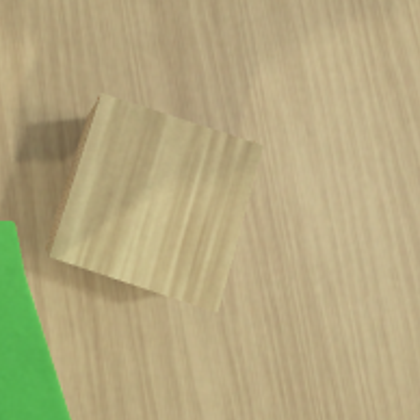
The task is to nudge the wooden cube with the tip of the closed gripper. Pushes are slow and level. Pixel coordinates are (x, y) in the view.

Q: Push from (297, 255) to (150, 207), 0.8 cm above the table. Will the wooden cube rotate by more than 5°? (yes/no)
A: no
